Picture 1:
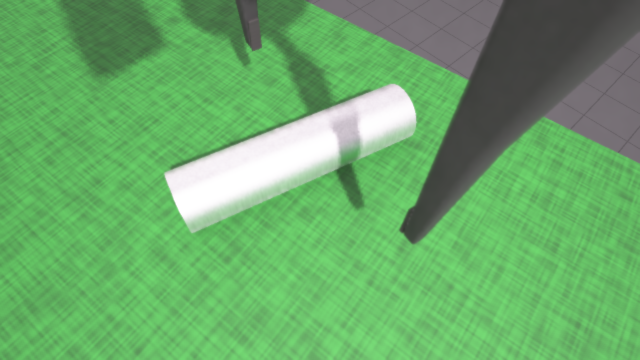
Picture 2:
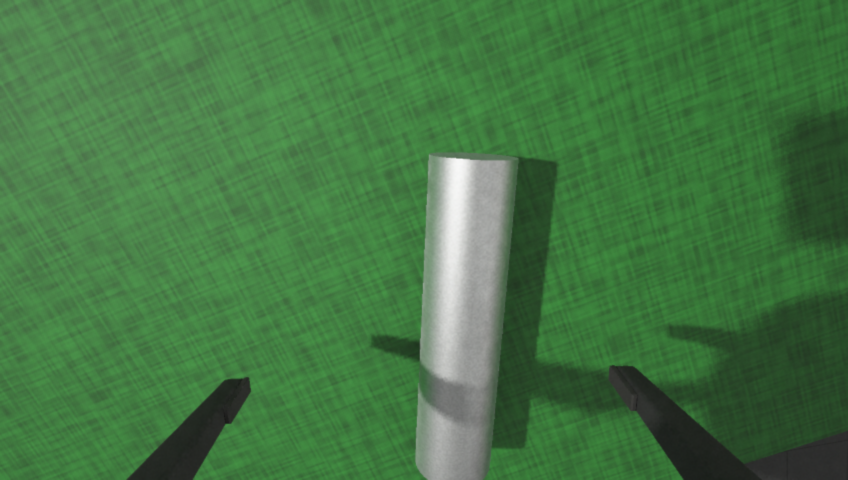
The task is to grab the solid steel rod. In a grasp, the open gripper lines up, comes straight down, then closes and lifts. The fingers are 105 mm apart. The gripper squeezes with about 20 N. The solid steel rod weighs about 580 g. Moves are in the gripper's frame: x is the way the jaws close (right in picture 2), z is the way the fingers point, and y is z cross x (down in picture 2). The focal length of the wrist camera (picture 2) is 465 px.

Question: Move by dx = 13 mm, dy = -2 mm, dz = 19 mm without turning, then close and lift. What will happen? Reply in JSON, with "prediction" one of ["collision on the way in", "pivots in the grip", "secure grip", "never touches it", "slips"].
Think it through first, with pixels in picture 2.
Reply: Open fingertips: [310, 345] and [626, 335]
Their height above the table: 25 mm
Way in: clear.
The fingers overlap it by 4 mm from their tips.
They meet a corner or a slope.
That's too steep for friction to hold.
Answer: {"prediction": "slips"}
